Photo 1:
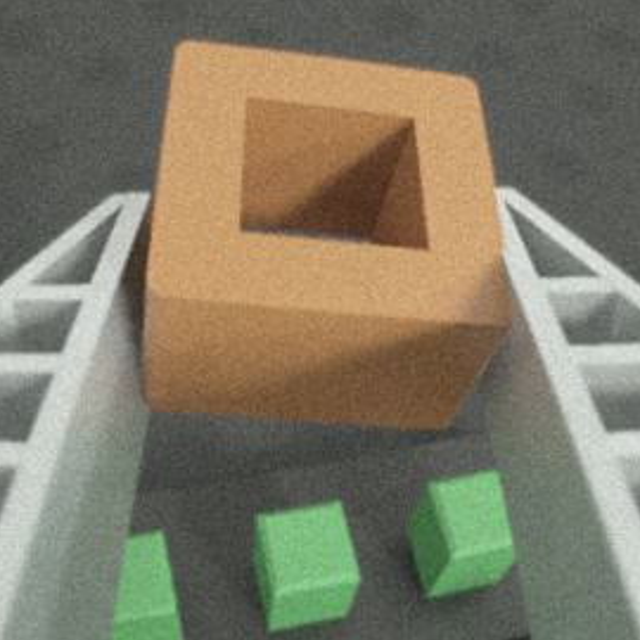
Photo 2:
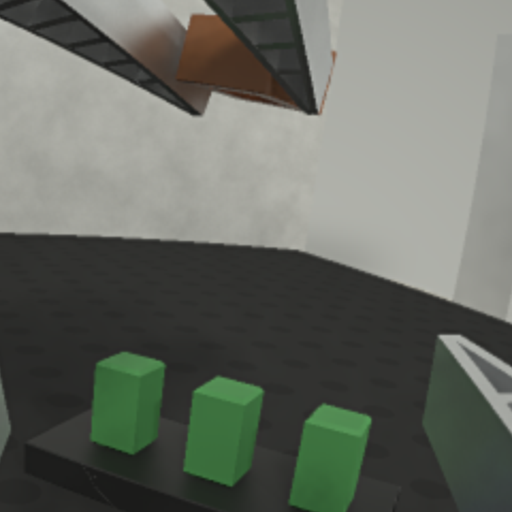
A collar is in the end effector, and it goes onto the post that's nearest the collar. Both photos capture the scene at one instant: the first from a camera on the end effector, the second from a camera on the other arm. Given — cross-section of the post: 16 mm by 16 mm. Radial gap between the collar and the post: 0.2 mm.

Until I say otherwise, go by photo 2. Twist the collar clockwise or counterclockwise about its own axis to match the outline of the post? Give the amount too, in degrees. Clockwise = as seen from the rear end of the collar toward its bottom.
Counterclockwise, 12°
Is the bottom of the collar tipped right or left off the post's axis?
Left
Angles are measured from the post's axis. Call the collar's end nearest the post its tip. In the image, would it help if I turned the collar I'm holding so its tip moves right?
Yes
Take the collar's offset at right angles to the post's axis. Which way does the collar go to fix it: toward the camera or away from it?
Toward the camera, 3 mm.
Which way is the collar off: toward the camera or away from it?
Away from the camera, 3 mm.
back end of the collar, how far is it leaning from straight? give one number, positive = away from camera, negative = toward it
-2°
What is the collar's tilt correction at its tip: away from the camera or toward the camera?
The tip needs 2° toward the camera.
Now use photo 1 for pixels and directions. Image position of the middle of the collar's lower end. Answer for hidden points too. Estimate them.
[298, 292]
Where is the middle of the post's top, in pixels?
[307, 545]
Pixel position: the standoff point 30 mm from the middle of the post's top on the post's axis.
[320, 481]
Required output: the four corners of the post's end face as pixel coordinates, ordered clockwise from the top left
[264, 518], [335, 505], [352, 572], [279, 586]
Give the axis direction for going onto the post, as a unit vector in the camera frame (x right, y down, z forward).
[-0.10, 0.59, 0.80]
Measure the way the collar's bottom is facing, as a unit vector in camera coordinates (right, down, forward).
[-0.20, 0.60, 0.78]
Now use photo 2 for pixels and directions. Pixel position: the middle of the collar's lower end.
[249, 97]
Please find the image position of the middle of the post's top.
[230, 387]
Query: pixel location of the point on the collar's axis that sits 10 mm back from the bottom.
[258, 63]
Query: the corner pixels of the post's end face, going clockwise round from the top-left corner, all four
[199, 387], [218, 376], [259, 387], [242, 399]
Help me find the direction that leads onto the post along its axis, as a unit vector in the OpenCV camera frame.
[-0.14, 0.94, 0.32]
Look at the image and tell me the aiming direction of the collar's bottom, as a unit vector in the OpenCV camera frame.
[-0.23, 0.91, 0.35]
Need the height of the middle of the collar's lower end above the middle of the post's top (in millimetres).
83 mm
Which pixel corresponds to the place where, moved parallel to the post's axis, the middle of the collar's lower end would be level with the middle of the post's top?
[209, 381]
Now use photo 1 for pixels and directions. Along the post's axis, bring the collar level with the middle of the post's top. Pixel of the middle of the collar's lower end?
[271, 550]
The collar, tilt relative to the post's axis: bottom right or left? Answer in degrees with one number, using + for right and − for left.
-6
